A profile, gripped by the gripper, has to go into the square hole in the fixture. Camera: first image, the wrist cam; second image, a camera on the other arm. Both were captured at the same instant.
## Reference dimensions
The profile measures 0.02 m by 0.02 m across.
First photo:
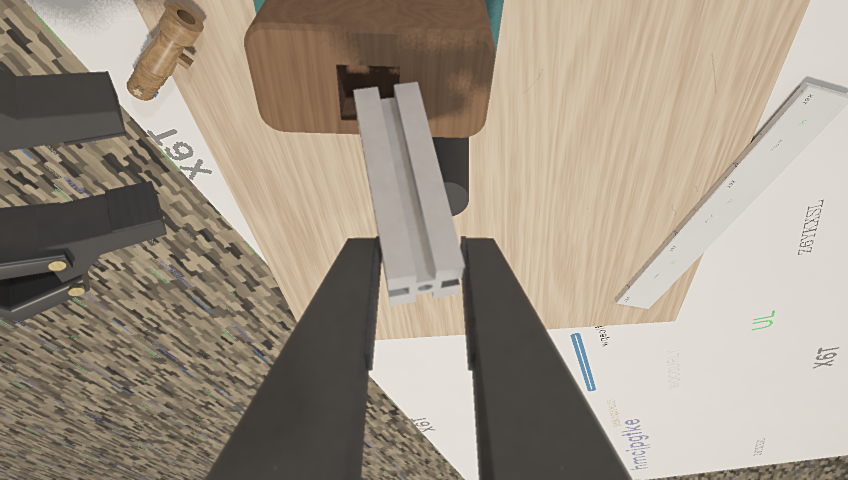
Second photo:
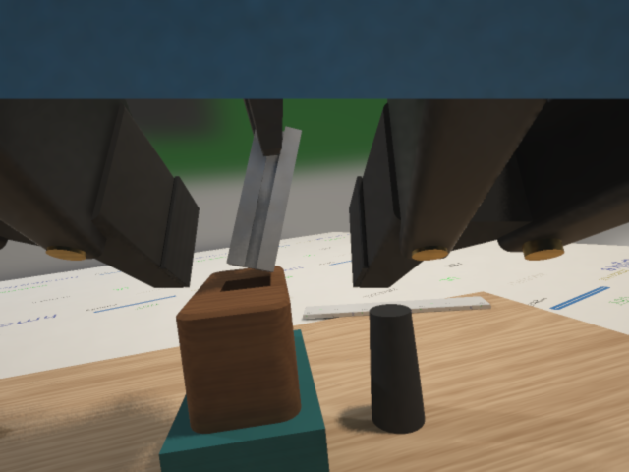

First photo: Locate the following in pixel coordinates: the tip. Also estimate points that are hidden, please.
(386, 108)
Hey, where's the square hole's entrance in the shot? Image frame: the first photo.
(369, 94)
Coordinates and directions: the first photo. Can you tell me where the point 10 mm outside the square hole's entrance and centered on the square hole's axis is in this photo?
(366, 110)
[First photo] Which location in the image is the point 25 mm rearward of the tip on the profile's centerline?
(400, 170)
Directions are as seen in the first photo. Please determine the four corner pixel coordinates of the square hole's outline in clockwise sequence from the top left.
(335, 64), (399, 66), (399, 122), (340, 120)
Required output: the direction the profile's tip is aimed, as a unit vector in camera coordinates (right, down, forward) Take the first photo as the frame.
[-0.20, -0.88, 0.44]
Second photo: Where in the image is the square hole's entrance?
(247, 283)
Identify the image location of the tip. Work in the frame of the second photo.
(250, 268)
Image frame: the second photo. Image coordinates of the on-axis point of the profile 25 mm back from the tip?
(261, 213)
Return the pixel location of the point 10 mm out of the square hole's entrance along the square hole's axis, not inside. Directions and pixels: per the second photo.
(244, 260)
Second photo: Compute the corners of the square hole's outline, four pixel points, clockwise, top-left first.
(226, 281), (270, 276), (270, 286), (219, 292)
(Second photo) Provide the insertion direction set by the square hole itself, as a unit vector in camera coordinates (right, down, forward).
[0.10, 0.99, 0.10]
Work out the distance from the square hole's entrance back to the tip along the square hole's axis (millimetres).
5.4 mm
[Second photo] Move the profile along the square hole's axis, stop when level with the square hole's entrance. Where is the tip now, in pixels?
(251, 280)
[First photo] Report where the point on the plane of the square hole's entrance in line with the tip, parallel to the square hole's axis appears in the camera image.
(387, 99)
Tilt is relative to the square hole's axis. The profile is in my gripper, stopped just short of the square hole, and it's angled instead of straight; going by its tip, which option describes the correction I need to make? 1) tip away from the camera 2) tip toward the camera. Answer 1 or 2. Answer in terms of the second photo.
1
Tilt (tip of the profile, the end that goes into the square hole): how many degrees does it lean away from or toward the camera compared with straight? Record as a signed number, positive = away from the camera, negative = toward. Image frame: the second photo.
-11°
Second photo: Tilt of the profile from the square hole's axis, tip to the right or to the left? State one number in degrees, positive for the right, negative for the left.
-18
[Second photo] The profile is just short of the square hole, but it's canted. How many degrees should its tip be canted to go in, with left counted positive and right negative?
-18°
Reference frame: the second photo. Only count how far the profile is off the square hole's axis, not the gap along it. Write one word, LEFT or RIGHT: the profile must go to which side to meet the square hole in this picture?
LEFT
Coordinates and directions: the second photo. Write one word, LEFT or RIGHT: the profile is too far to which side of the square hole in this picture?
RIGHT
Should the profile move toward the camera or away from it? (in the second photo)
toward
